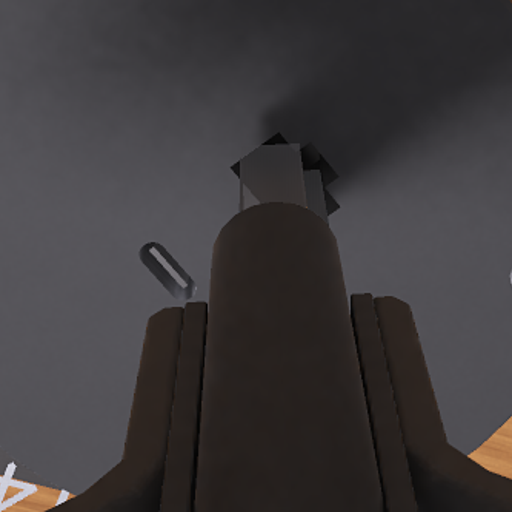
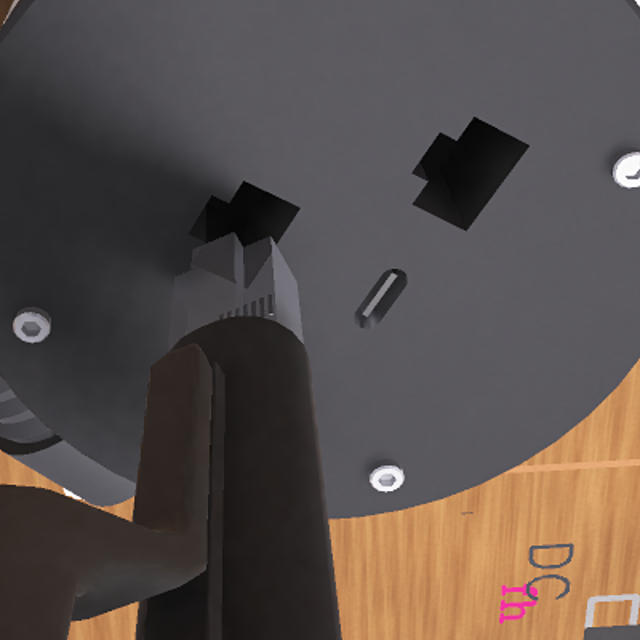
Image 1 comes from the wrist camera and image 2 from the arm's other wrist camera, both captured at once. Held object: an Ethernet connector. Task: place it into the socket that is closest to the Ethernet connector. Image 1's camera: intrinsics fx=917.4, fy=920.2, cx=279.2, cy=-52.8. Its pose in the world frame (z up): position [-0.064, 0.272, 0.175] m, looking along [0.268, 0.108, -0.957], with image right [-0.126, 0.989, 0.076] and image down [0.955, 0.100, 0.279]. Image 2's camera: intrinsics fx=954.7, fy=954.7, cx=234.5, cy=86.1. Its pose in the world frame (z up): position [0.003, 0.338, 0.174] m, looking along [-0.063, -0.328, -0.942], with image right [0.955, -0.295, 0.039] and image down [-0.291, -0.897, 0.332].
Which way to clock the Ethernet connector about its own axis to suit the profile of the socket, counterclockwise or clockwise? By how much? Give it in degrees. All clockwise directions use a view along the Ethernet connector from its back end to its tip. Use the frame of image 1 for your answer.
35 degrees counterclockwise
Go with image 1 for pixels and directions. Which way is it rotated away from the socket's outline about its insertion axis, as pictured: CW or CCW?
CW
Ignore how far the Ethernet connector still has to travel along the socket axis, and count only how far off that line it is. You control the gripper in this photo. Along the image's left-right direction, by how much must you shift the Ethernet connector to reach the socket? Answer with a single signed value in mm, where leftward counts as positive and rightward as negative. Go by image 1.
-1.6 mm
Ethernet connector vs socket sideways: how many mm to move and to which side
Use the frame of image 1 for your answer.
1.6 mm, right
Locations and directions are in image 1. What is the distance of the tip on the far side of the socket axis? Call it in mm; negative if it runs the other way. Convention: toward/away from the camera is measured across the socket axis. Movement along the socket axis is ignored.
-2.1
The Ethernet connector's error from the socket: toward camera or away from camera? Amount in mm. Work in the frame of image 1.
Toward camera, 2.1 mm.
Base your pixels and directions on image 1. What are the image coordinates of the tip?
x=271, y=191
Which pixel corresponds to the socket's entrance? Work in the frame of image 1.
x=285, y=187
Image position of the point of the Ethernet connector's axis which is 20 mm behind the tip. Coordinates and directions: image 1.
x=277, y=295
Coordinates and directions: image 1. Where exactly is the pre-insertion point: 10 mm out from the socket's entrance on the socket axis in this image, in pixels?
x=289, y=231
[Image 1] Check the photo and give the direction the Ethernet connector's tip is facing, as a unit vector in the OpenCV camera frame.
[-0.03, -0.22, 0.97]
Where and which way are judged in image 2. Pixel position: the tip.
x=236, y=278
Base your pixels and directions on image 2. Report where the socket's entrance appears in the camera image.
x=245, y=236
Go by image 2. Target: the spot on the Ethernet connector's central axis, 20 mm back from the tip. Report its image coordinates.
x=236, y=406
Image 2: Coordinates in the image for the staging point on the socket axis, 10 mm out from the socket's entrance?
x=247, y=288
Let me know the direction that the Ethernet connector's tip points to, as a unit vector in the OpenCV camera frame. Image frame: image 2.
[0.00, -0.39, 0.92]
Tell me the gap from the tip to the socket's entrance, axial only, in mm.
4.7
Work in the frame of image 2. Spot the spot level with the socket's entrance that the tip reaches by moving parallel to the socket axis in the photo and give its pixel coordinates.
x=235, y=254
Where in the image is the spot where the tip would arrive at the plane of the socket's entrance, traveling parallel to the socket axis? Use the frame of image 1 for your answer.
x=271, y=172
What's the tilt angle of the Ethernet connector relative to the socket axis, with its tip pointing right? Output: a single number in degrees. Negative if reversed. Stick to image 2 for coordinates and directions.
0
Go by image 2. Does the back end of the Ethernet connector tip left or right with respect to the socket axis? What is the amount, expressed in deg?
0 degrees
